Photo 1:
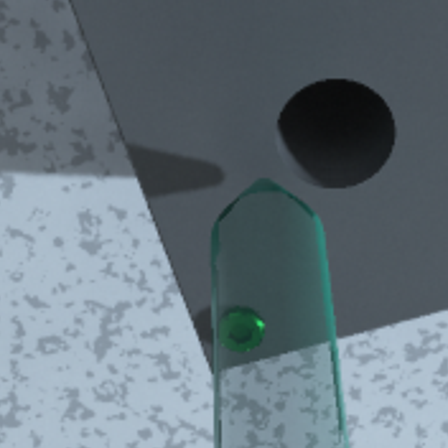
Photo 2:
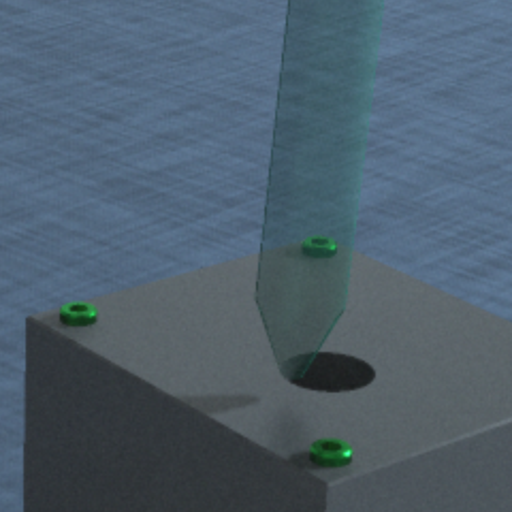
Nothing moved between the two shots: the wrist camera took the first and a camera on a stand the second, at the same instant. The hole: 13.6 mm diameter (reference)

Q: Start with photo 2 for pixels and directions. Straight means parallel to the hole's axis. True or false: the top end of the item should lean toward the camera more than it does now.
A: False

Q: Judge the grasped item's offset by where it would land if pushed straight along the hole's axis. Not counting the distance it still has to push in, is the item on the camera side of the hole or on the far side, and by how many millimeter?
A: On the camera side, 8.3 mm.

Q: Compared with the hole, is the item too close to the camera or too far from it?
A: Too close

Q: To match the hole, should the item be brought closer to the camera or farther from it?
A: Farther

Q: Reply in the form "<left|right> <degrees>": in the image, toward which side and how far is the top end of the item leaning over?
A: right 3

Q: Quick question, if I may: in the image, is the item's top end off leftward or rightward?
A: It is off 3° rightward.

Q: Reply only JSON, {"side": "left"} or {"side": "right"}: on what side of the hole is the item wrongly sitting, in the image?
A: {"side": "left"}

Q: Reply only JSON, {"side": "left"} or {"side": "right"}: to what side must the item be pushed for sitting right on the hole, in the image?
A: {"side": "right"}
